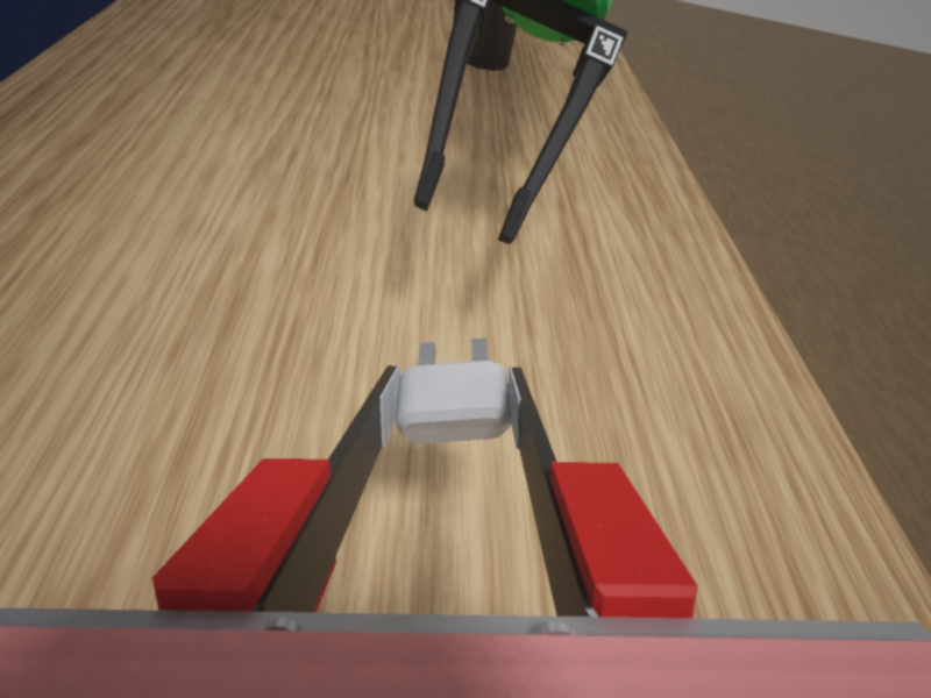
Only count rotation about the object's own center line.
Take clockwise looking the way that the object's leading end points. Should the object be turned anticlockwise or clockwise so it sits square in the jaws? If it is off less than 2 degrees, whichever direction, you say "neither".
clockwise

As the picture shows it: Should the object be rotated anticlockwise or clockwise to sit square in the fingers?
clockwise

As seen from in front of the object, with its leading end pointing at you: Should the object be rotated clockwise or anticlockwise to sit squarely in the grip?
anticlockwise

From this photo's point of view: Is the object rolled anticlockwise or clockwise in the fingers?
anticlockwise
